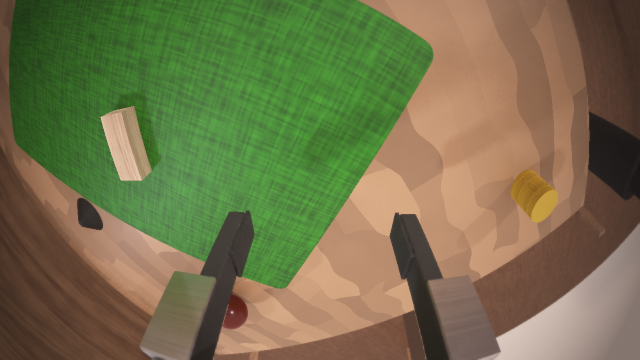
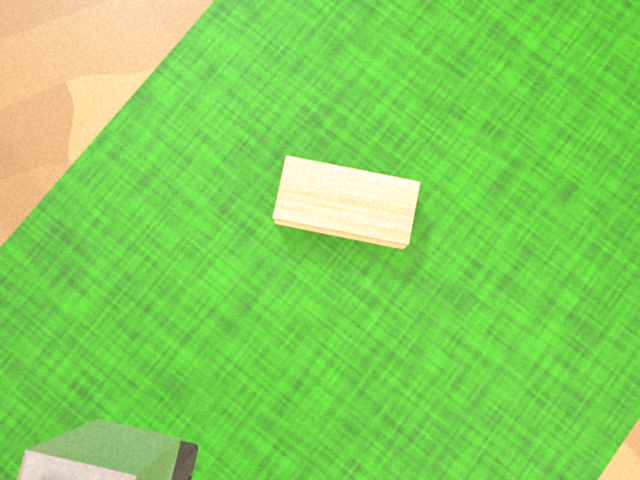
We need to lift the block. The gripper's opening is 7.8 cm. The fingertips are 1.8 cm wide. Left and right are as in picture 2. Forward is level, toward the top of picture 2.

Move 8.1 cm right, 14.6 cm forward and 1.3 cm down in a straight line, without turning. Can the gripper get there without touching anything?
Yes
